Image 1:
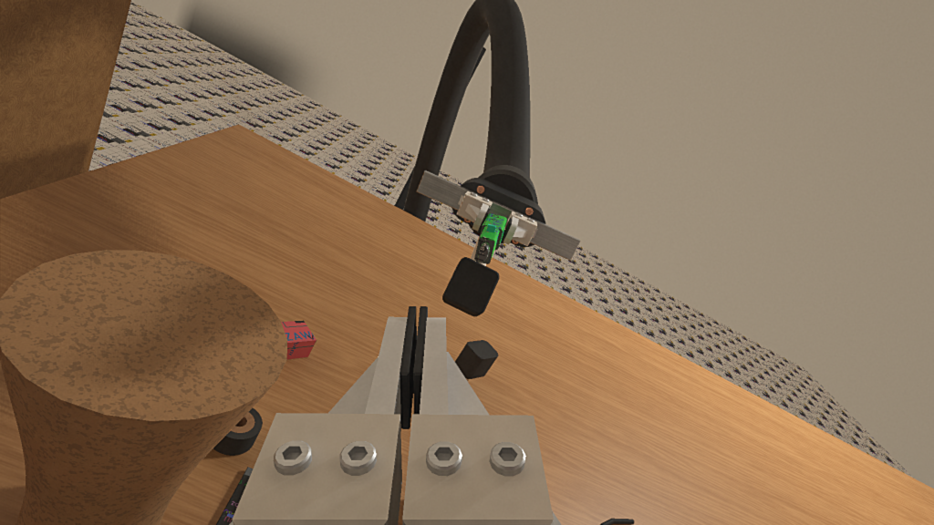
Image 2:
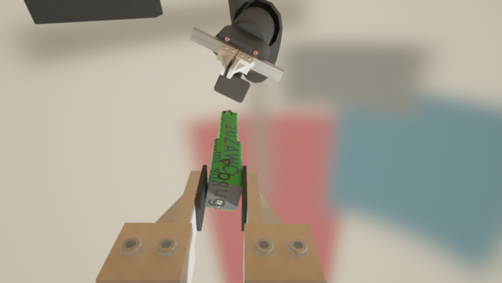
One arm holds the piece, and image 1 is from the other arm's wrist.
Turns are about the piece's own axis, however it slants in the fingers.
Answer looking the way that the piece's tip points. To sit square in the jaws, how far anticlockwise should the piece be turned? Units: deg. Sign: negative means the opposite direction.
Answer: 11
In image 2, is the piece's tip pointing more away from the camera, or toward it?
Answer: away
